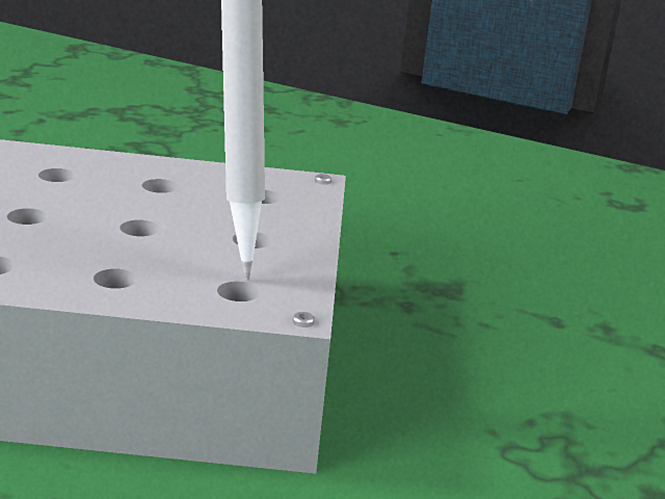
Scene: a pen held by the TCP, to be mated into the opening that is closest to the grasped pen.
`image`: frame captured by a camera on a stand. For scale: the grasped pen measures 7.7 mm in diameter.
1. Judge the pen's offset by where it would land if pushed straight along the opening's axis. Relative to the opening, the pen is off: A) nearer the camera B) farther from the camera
B

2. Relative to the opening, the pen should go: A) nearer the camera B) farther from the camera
A

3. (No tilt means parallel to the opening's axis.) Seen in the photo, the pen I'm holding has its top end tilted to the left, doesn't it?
Yes

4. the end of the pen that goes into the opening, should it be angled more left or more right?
left

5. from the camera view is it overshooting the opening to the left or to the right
to the right

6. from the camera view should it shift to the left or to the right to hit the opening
to the left

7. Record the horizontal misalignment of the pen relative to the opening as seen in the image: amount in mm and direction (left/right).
1.6 mm right

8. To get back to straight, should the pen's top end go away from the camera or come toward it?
Toward

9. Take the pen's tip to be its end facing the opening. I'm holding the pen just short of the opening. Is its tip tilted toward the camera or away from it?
Toward the camera.
